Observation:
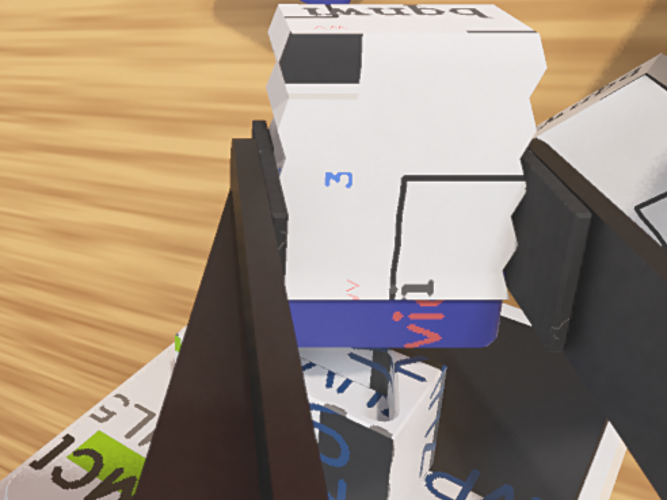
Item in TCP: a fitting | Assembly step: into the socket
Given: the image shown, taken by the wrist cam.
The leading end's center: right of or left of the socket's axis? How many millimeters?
10 mm right
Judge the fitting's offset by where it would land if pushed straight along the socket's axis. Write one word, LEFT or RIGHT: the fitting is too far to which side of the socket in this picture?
RIGHT
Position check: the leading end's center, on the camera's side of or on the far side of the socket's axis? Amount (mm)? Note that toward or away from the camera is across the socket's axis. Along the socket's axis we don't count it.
5 mm to the camera's side
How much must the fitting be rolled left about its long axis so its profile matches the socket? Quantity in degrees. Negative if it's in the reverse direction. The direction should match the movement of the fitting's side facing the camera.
37
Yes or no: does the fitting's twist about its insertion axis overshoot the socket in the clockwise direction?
No
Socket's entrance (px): (306, 348)
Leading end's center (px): (371, 319)
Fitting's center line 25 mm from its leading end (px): (384, 182)
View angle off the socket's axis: 53°
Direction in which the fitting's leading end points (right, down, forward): [0.00, 0.94, 0.35]
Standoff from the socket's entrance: 11 mm
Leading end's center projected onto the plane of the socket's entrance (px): (366, 374)
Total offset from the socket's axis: 11 mm
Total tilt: 1°
